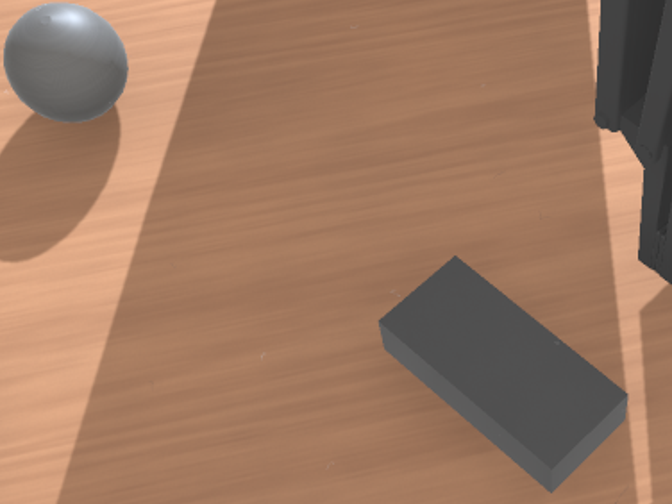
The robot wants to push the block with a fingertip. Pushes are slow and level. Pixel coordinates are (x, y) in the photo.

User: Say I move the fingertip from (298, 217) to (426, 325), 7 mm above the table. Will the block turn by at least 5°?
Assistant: No.
